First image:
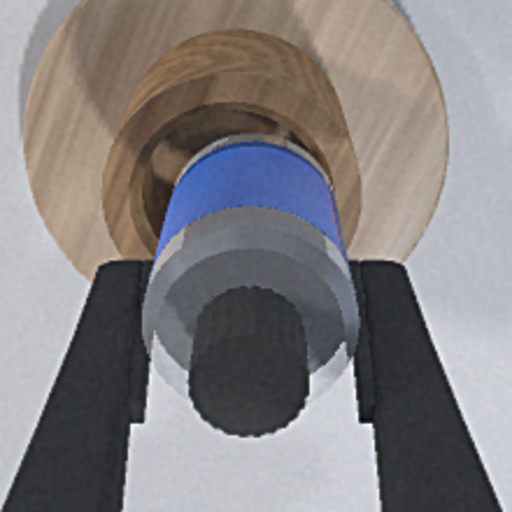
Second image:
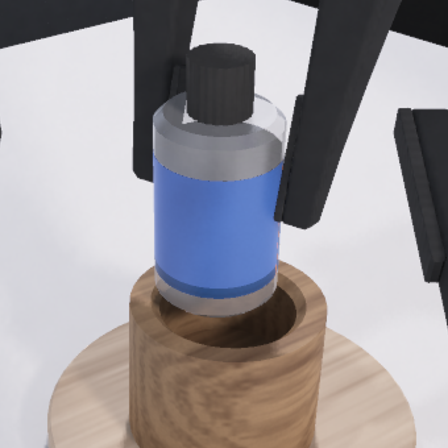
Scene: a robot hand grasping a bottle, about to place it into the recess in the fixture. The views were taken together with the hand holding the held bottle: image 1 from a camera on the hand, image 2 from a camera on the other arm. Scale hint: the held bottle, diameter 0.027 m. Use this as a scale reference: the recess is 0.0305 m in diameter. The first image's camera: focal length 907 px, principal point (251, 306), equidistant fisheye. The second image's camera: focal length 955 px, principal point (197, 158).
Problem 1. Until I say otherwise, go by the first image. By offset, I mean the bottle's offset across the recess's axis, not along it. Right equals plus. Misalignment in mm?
3.6 mm
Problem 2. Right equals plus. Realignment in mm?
-3.6 mm
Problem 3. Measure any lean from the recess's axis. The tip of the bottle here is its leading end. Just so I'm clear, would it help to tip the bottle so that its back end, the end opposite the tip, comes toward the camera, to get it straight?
No
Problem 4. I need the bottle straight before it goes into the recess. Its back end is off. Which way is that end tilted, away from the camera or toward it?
Toward the camera.
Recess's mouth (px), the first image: (231, 200)
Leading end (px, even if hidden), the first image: (253, 208)
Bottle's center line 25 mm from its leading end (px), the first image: (251, 272)
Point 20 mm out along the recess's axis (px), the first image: (228, 254)
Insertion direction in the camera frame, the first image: [0.00, -0.50, 0.86]
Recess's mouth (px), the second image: (228, 300)
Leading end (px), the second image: (215, 285)
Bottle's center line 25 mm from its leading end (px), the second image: (218, 188)
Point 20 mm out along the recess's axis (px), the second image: (232, 221)
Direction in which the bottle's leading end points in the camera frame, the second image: [-0.01, 0.88, 0.48]
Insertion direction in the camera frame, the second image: [-0.03, 0.90, 0.43]
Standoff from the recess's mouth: 2.4 mm
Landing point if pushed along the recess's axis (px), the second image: (215, 294)
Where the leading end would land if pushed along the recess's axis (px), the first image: (253, 203)
